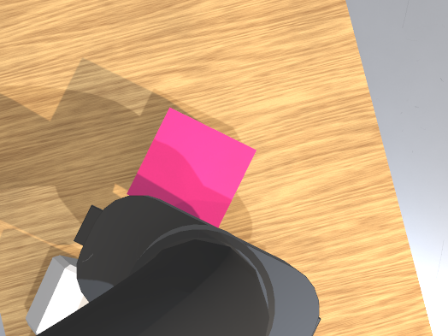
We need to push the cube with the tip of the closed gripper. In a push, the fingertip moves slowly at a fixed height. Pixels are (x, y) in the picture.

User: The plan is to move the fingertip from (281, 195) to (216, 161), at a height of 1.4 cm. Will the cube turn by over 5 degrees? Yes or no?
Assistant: Yes
